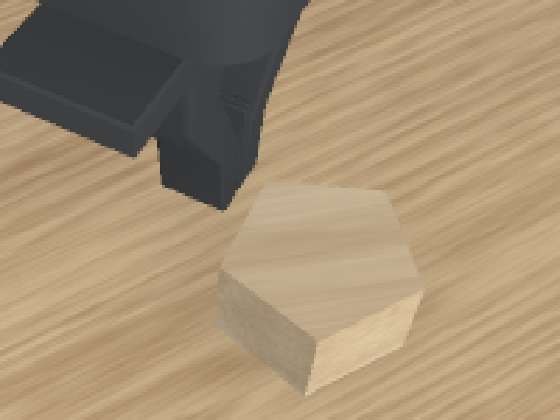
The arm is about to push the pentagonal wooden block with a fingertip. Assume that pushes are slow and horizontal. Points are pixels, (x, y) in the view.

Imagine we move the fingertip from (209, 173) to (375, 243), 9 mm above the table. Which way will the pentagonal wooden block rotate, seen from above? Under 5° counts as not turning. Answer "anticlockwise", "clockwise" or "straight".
clockwise

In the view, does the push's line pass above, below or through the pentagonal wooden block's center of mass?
Above it

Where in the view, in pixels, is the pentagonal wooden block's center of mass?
(316, 281)
